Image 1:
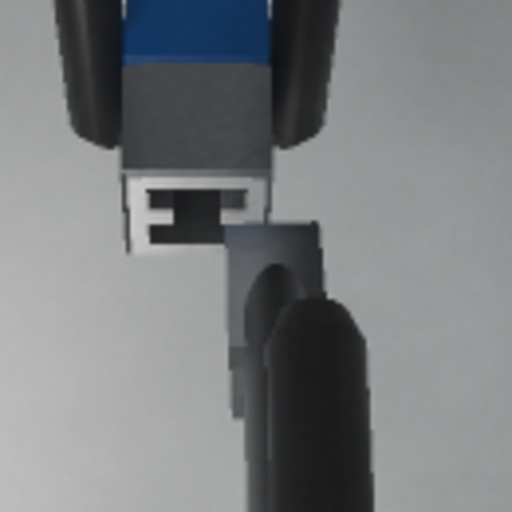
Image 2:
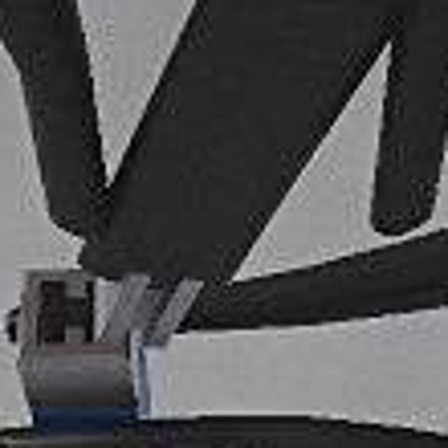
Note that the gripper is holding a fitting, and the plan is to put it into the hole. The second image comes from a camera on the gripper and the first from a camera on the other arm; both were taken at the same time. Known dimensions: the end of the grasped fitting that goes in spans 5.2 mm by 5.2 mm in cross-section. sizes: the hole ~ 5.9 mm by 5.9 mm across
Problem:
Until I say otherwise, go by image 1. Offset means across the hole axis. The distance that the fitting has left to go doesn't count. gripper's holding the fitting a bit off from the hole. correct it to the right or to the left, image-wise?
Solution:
to the left
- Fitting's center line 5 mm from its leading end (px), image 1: [276, 311]
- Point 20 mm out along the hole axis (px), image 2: [47, 173]
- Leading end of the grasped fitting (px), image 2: [128, 318]
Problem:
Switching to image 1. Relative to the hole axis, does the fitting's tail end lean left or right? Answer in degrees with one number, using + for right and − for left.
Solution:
1
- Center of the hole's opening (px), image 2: [75, 311]
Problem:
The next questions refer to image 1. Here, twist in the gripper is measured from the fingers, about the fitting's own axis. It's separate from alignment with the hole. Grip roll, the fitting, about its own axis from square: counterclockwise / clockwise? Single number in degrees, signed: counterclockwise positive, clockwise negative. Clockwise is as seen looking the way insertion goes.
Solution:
1
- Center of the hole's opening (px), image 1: [196, 217]
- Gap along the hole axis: 6.3 mm
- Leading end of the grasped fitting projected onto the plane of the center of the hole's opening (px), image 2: [134, 356]
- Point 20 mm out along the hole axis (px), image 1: [196, 505]
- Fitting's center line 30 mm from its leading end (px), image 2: [252, 93]
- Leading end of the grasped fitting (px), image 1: [273, 256]
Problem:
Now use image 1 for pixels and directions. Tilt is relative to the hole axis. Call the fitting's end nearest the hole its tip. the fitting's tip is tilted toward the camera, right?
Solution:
no
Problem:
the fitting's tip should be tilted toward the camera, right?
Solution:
yes
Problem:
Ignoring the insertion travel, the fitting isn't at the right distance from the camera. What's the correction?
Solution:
Move it farther from the camera.
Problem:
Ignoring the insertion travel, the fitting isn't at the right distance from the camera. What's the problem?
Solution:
It's too close to the camera.
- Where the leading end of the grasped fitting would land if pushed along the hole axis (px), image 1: [270, 170]
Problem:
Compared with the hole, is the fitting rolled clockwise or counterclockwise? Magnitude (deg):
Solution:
Counterclockwise, 3°
